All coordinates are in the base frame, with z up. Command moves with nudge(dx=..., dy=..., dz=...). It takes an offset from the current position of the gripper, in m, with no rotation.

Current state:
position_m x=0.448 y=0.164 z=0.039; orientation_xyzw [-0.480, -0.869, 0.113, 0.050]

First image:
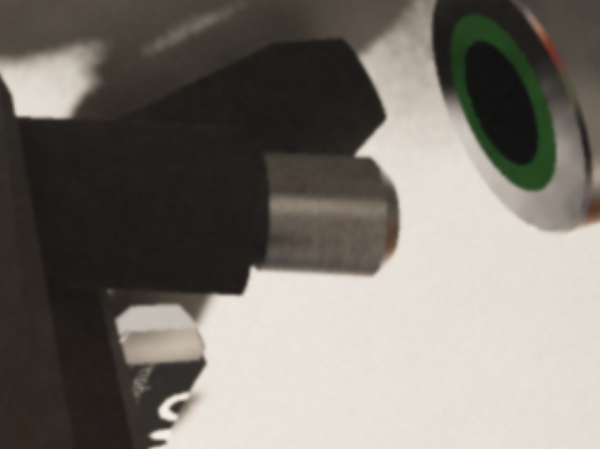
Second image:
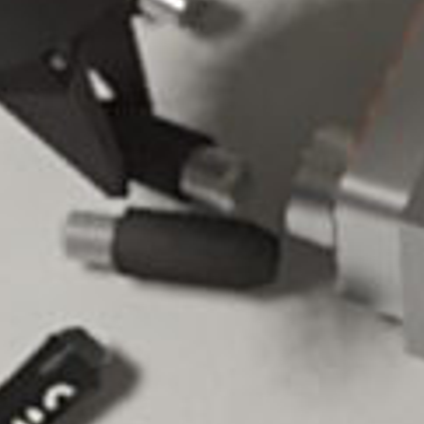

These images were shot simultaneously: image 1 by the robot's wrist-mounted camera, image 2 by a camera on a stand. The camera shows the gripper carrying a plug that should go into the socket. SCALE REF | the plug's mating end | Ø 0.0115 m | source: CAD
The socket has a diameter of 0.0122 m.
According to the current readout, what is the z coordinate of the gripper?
0.039
